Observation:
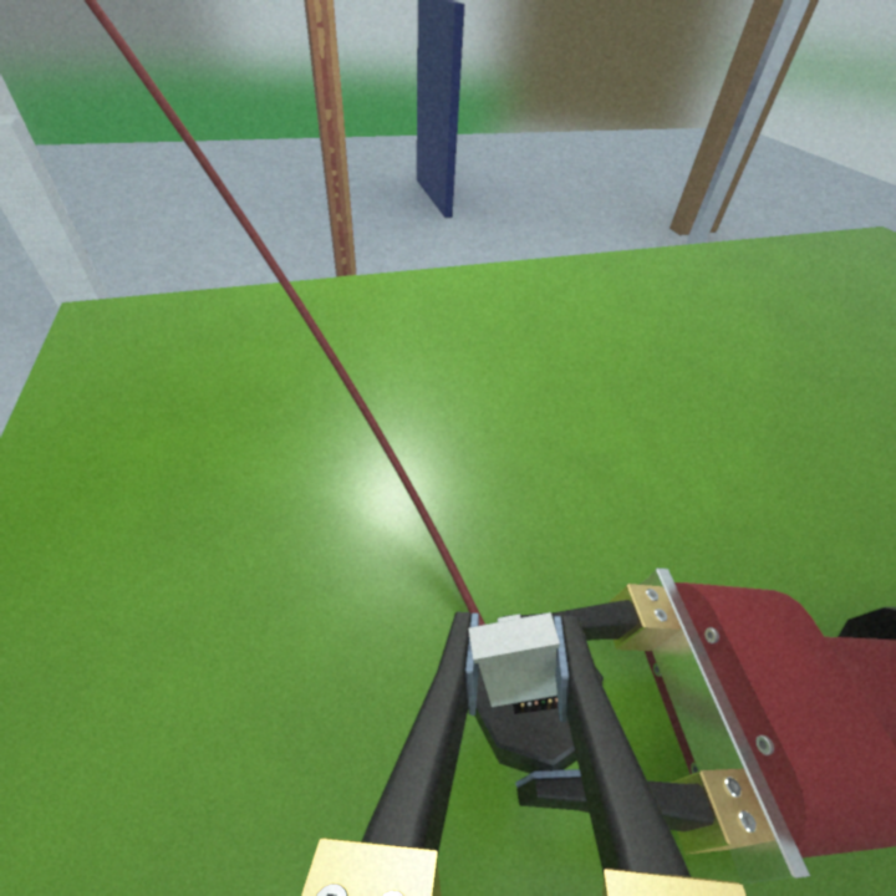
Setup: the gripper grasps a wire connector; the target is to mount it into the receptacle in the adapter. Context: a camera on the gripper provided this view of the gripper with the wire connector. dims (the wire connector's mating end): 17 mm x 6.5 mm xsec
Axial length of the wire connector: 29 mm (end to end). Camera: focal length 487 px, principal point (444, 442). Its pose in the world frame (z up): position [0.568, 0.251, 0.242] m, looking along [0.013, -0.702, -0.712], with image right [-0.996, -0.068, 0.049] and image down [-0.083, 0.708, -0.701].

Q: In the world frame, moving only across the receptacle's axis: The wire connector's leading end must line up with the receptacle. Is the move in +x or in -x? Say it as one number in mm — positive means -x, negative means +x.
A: 6.0

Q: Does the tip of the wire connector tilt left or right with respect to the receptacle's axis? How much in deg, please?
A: right, 5°

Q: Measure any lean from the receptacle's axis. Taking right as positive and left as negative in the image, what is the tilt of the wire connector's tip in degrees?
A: 5°

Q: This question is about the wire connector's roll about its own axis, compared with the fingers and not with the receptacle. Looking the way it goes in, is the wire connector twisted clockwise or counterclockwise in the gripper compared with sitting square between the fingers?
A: It's twisted counterclockwise in the gripper.

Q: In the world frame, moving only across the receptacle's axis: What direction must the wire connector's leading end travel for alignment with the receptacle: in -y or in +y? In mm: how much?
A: -y, 3.1 mm

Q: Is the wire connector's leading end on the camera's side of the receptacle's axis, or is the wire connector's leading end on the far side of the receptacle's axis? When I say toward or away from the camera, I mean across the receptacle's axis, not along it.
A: camera's side

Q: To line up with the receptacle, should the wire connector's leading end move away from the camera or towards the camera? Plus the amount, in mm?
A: away, 4.0 mm

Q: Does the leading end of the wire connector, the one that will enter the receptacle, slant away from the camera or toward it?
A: toward

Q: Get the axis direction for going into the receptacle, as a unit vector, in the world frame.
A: [-0.15, -0.02, -0.99]

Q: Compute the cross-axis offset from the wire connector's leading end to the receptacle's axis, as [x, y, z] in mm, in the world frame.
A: [-6.0, -3.1, 1.0]

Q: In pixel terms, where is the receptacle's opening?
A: (542, 696)

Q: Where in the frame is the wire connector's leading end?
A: (522, 687)

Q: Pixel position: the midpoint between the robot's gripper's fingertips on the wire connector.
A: (516, 634)

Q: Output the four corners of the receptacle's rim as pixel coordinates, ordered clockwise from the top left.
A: (509, 687), (570, 678), (577, 706), (514, 714)

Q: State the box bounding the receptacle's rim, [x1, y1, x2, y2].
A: [509, 678, 577, 714]

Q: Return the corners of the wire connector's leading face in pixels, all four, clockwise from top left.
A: (487, 680), (551, 669), (558, 695), (492, 707)

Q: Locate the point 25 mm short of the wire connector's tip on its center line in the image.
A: (514, 644)

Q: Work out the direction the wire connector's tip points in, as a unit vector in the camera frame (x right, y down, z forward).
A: [0.18, 0.72, 0.67]

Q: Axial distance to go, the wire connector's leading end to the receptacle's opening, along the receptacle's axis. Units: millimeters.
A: 16.9 mm

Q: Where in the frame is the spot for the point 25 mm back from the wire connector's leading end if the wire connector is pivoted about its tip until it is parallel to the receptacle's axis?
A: (523, 650)

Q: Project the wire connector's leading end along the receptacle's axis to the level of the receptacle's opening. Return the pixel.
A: (521, 707)
